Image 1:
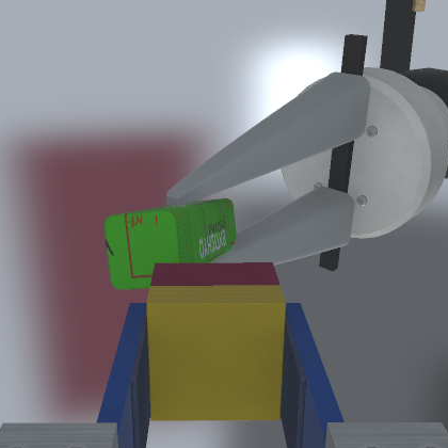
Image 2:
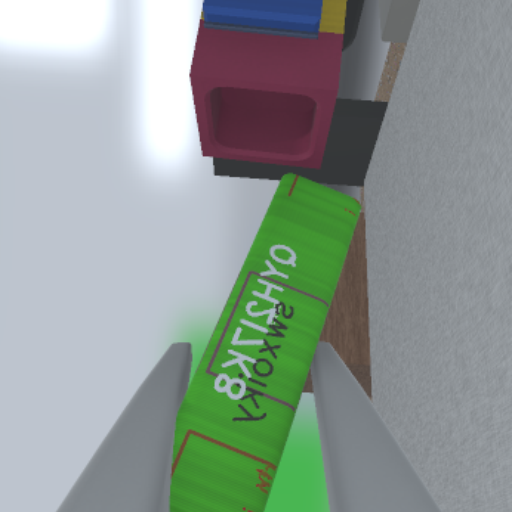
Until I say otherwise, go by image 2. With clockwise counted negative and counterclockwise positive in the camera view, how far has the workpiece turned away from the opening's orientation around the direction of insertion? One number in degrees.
-8°

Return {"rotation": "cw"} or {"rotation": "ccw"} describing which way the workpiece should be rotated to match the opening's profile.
{"rotation": "ccw"}

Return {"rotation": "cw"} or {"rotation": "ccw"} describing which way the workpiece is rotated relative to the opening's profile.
{"rotation": "cw"}

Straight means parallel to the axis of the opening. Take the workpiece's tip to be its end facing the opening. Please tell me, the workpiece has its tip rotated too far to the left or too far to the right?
Too far to the right.

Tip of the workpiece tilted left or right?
Right

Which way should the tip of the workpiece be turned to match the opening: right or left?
Left

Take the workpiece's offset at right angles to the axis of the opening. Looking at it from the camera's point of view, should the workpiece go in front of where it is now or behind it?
front

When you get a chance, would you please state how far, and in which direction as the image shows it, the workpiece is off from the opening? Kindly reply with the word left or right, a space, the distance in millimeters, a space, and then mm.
right 14.7 mm

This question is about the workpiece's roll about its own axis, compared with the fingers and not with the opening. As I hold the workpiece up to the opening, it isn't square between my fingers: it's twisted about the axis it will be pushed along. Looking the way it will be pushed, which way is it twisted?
Clockwise

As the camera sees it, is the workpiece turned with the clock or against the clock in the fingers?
with

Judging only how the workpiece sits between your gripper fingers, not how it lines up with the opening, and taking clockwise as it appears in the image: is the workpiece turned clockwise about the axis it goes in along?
Yes

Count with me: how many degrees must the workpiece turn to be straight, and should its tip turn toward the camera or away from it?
15 degrees, toward the camera.
